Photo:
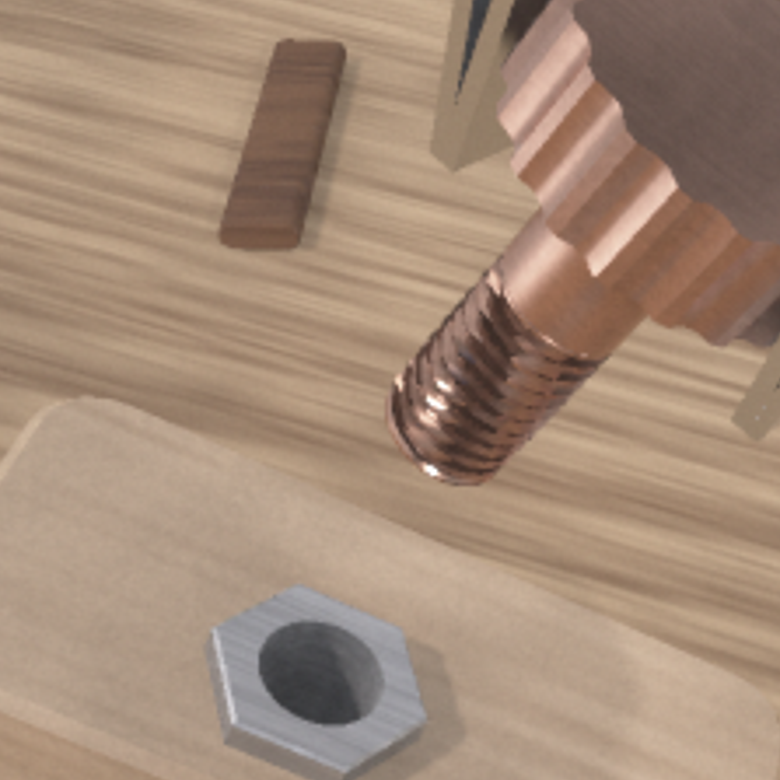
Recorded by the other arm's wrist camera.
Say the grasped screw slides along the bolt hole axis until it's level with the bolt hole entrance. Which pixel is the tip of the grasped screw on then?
(338, 661)
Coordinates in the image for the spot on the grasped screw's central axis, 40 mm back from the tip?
(727, 114)
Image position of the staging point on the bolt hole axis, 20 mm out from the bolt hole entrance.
(378, 543)
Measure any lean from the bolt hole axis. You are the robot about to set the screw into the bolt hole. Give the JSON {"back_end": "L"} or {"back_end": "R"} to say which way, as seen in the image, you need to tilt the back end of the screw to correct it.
{"back_end": "L"}
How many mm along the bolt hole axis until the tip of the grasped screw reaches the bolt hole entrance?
33.5 mm
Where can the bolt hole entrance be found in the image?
(321, 672)
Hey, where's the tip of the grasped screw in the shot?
(441, 431)
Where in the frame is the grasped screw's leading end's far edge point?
(460, 390)
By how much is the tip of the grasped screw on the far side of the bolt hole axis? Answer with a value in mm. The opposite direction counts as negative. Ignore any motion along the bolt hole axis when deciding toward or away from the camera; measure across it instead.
2.2
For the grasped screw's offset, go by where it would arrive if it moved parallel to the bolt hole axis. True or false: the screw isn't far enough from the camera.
False
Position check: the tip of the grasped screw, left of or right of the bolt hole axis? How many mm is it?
Right, 1.1 mm
